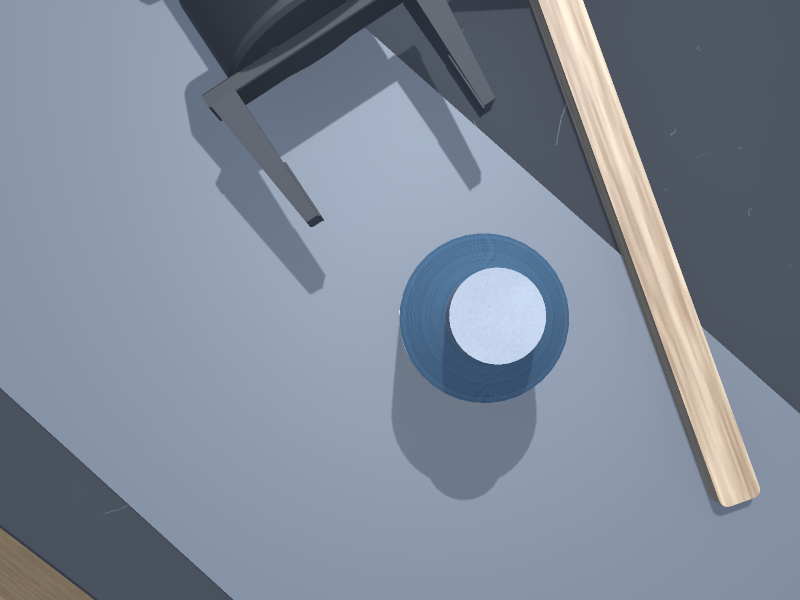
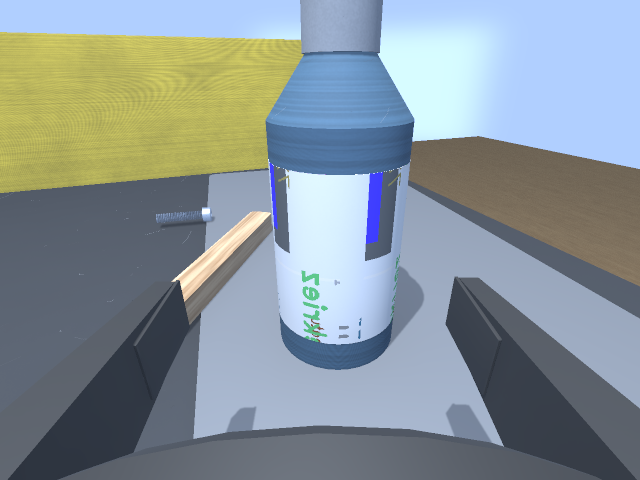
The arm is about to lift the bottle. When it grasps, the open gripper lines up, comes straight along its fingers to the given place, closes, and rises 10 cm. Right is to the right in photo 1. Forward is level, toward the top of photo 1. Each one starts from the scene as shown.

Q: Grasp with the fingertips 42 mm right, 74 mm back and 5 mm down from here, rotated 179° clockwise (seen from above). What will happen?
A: It slips out as the fingers close.

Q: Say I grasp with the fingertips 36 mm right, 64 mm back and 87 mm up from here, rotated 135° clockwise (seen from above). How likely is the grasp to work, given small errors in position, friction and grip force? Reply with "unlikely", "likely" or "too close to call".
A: unlikely

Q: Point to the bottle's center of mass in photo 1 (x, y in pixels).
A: [474, 319]
